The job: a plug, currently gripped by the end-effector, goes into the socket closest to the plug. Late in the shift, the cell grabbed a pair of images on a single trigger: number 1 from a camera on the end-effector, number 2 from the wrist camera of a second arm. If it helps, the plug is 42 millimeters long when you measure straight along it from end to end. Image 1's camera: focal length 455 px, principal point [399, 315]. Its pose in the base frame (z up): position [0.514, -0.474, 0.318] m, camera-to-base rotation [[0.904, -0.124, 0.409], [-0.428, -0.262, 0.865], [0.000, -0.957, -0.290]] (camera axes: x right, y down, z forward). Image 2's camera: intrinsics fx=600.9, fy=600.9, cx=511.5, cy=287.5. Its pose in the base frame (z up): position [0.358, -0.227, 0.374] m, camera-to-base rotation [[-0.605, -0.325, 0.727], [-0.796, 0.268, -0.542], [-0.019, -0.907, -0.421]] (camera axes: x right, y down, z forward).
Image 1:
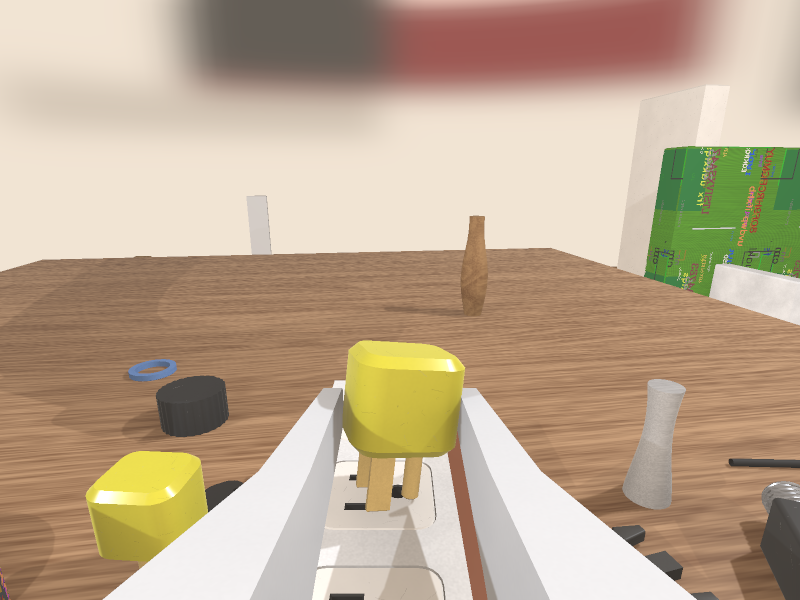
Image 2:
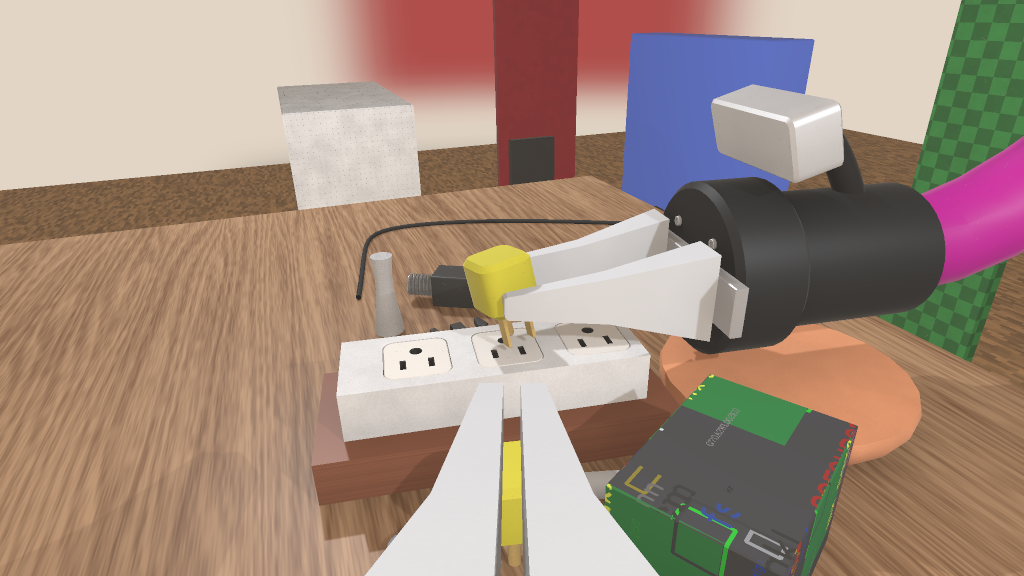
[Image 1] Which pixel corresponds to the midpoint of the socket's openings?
[377, 491]
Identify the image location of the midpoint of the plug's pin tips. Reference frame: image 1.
[389, 497]
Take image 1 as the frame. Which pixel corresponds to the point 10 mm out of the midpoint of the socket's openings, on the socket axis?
[377, 461]
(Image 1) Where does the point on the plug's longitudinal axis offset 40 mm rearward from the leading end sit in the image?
[405, 356]
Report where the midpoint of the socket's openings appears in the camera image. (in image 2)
[506, 346]
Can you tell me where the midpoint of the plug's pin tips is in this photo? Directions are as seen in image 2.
[515, 337]
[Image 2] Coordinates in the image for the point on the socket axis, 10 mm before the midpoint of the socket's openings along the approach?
[505, 327]
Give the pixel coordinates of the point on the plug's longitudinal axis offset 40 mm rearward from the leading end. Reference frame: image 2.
[495, 259]
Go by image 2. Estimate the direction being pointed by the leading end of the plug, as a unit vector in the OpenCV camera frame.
[0.22, 0.91, 0.35]
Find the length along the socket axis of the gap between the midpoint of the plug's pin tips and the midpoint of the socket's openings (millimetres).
2.0 mm
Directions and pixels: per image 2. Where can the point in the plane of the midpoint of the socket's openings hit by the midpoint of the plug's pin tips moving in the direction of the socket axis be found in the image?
[515, 341]
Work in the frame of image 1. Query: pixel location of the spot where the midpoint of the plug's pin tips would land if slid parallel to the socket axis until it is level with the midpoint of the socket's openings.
[389, 503]
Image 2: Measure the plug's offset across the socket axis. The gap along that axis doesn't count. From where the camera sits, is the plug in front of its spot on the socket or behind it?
behind
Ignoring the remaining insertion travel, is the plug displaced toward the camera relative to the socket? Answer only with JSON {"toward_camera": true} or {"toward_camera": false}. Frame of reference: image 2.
{"toward_camera": false}
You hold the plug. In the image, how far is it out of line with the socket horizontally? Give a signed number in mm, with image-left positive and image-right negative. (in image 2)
-4.3 mm
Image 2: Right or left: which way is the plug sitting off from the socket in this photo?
right
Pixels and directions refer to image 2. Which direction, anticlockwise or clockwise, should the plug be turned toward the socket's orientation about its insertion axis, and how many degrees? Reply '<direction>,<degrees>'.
clockwise,16
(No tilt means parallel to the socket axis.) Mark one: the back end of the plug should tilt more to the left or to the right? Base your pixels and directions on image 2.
right
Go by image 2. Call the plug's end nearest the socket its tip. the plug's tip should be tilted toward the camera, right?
no
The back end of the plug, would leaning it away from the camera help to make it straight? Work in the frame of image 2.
No
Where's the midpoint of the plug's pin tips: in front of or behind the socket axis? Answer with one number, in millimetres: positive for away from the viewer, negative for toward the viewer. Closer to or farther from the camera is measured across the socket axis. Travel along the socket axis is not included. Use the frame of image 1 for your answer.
-5.2
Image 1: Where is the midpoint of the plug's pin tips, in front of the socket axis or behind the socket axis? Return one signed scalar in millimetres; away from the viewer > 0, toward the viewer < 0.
-5.2
